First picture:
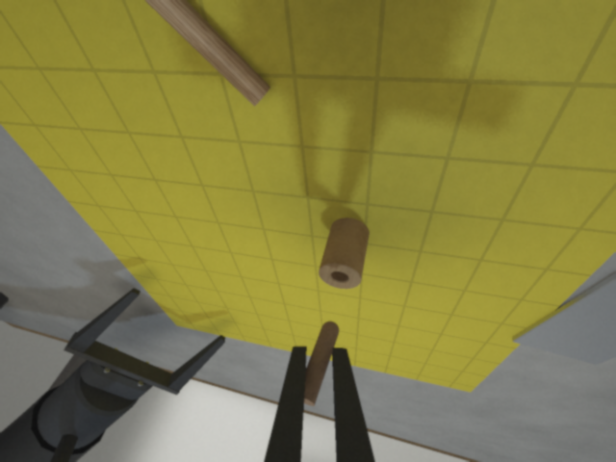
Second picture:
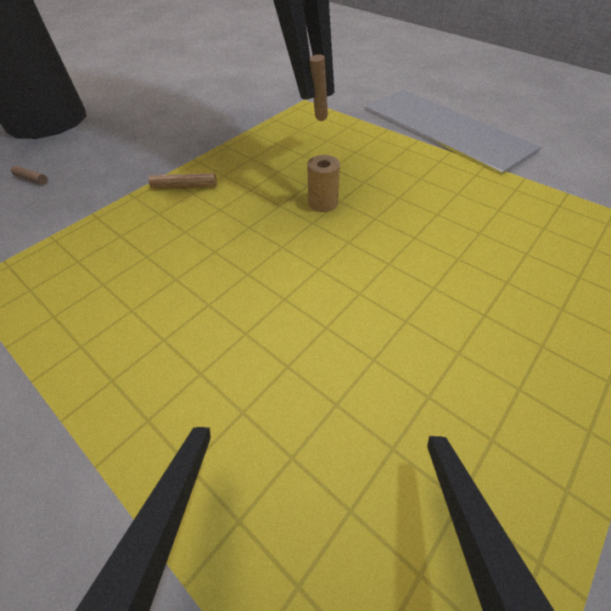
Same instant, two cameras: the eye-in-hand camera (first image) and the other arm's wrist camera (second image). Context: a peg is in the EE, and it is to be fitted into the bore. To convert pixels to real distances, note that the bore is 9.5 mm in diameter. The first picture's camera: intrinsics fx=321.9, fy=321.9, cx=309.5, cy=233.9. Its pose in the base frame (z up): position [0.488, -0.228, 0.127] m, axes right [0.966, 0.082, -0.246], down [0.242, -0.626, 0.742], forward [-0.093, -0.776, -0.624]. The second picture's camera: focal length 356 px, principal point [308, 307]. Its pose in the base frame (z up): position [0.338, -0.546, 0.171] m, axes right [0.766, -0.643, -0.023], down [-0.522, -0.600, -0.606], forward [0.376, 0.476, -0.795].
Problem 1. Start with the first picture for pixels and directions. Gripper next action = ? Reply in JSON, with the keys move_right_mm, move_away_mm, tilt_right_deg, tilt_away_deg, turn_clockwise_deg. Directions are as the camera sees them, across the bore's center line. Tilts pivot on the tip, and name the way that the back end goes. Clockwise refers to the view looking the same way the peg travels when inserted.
{"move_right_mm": -1.8, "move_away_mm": 4.0, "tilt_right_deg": 7, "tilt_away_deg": 0, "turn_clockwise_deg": 0}

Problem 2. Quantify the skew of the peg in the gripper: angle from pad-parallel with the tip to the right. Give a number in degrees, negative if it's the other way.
18.8
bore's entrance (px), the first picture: [339, 277]
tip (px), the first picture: [333, 322]
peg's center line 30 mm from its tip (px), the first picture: [310, 386]
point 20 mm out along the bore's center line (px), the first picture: [331, 310]
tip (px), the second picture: [321, 120]
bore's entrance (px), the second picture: [323, 163]
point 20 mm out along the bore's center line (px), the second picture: [324, 135]
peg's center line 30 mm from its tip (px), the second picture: [317, 69]
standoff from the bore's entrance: 27.7 mm
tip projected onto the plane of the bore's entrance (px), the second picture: [321, 160]
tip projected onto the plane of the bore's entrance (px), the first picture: [343, 274]
